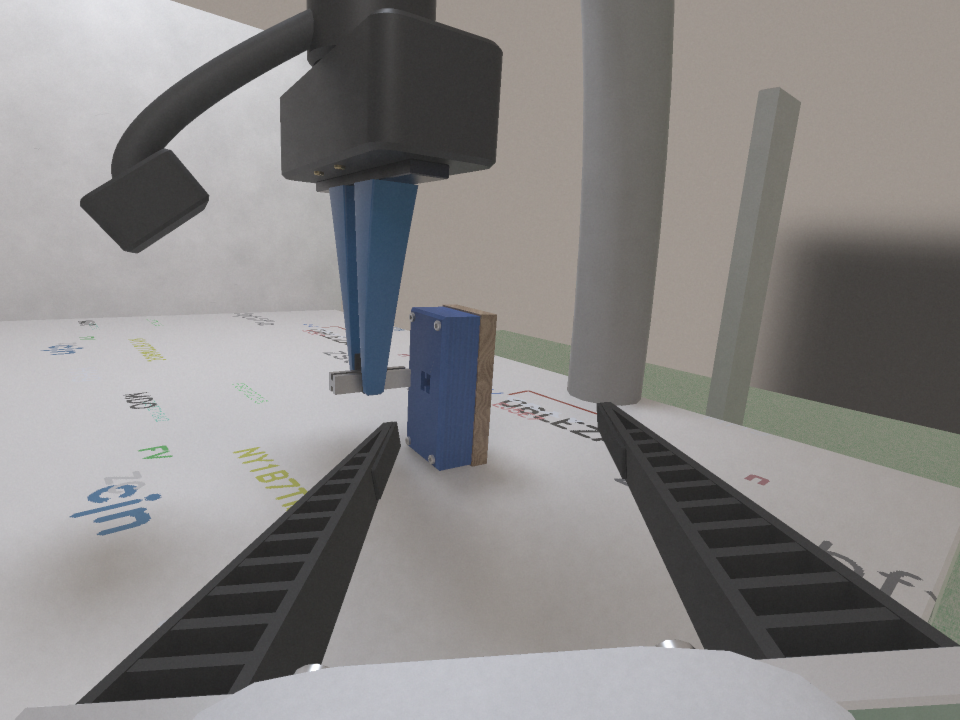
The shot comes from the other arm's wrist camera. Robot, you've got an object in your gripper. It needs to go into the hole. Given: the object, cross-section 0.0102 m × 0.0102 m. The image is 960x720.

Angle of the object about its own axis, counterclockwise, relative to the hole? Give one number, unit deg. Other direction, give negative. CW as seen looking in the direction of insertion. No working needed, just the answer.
0
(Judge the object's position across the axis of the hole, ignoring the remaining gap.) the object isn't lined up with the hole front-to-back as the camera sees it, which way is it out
back, away from the camera
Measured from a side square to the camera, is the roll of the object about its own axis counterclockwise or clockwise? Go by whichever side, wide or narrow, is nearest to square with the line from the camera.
Clockwise
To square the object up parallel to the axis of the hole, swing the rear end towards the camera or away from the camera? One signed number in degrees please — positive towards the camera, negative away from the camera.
-1
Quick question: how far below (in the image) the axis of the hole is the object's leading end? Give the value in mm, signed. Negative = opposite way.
-4.6
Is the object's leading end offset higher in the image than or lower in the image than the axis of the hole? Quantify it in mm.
Higher, 4.6 mm
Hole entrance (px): (425, 382)
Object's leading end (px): (406, 376)
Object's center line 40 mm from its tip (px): (340, 382)
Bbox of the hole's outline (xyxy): [420, 370, 430, 393]
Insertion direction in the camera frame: [0.84, -0.07, 0.54]
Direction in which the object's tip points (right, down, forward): [0.83, -0.07, 0.56]
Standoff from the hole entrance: 9.1 mm
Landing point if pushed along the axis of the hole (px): (420, 374)
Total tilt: 1°
